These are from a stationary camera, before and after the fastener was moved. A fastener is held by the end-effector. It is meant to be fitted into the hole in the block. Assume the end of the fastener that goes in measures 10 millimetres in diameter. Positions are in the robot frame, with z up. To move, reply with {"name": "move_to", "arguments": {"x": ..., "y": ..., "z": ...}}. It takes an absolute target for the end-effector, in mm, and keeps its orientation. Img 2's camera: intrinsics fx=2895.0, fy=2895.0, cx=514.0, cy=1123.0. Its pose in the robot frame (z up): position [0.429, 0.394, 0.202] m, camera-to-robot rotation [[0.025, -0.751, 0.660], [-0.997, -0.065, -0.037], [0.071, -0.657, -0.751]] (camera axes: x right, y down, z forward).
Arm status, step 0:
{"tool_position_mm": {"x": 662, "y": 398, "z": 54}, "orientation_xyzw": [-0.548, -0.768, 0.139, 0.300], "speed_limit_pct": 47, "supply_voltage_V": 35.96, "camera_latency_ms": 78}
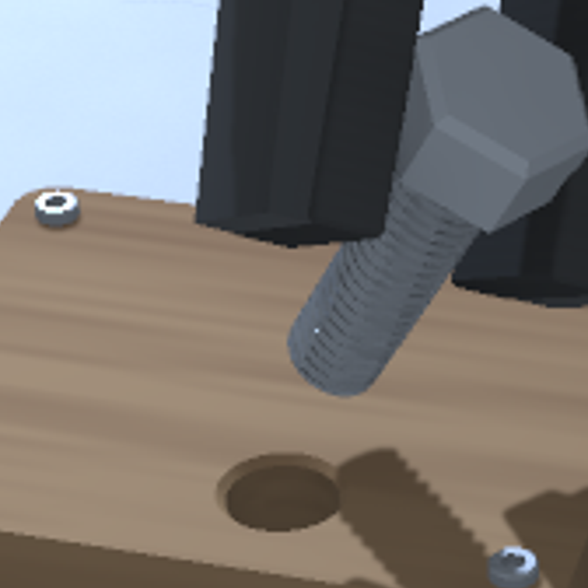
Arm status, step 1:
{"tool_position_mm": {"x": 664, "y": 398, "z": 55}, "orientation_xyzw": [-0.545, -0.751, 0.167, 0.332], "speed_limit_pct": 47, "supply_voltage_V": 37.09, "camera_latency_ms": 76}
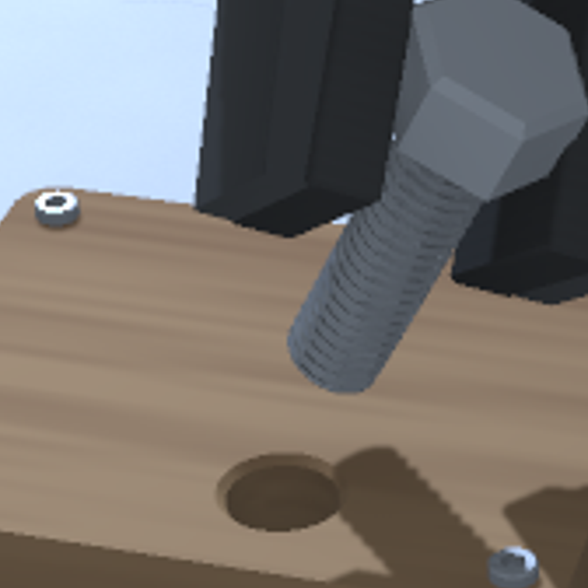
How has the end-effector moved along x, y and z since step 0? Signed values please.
{"x": 2, "y": 0, "z": 1}

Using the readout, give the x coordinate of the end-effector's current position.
664 mm

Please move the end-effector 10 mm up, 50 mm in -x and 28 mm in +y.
{"name": "move_to", "arguments": {"x": 614, "y": 426, "z": 65}}
